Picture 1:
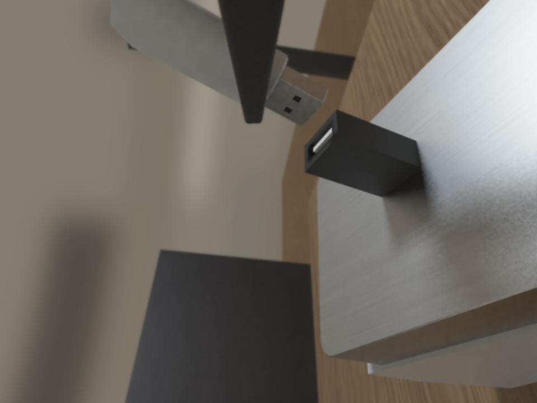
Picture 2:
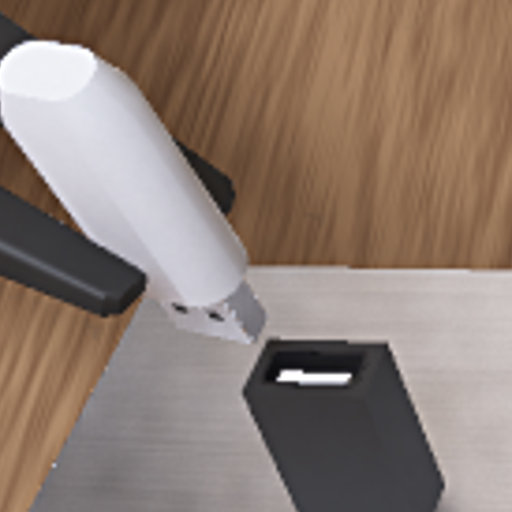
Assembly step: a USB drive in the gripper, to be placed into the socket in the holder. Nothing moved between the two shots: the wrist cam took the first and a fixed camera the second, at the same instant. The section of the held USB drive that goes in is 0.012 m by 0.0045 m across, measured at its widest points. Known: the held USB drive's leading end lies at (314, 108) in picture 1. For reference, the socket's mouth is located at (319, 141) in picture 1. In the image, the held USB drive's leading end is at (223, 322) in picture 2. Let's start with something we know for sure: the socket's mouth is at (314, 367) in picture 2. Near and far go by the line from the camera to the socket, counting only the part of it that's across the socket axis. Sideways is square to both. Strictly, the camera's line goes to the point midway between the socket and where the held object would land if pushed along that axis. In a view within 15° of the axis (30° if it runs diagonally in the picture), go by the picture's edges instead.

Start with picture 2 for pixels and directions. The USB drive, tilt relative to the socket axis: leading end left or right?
Right

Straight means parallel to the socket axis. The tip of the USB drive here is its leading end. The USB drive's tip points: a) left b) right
b

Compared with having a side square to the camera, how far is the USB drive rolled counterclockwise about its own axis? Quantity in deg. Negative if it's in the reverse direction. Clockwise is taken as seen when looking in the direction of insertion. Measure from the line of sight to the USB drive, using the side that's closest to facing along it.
34.2

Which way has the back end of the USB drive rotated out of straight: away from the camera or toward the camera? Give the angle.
Toward the camera, 9.9°

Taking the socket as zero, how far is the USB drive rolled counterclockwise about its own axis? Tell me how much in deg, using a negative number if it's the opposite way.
-10.5

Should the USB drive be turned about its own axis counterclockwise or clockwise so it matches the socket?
Counterclockwise

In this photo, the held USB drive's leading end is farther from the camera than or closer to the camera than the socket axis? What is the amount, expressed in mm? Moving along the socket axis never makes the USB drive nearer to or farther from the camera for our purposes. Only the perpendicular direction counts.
Farther, 6 mm

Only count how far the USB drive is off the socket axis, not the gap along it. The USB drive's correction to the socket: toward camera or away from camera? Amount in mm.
Toward camera, 6 mm.

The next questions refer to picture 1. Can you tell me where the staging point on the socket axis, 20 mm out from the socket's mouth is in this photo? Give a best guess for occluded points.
(252, 117)

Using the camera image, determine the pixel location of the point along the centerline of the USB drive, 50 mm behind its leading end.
(122, 3)

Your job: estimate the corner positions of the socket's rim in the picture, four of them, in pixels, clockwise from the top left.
(332, 120), (332, 135), (308, 162), (308, 147)

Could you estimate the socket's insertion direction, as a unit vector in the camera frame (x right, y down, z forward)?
[0.90, 0.26, 0.34]

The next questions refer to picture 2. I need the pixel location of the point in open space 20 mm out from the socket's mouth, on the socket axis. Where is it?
(264, 253)

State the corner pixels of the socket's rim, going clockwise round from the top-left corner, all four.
(276, 351), (366, 353), (353, 384), (262, 381)

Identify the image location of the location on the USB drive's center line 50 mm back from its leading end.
(49, 76)

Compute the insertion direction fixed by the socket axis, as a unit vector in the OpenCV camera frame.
[0.25, 0.72, 0.64]

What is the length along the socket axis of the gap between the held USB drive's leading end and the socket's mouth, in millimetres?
8 mm

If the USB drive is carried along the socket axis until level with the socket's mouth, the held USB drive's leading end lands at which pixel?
(242, 364)

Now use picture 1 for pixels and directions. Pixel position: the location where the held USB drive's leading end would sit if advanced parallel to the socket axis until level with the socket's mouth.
(340, 118)

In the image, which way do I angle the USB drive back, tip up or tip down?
Tip up
